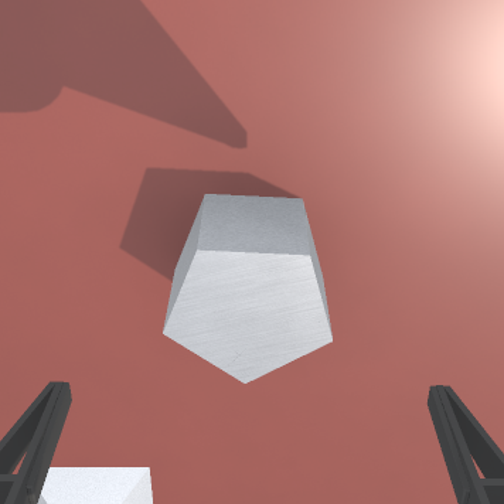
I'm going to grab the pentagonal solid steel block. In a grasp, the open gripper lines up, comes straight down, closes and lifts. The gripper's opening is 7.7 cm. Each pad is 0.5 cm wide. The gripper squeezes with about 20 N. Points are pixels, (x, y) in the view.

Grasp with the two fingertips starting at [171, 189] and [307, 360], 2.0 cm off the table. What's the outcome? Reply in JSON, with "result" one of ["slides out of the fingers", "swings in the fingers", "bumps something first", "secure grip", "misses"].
{"result": "secure grip"}
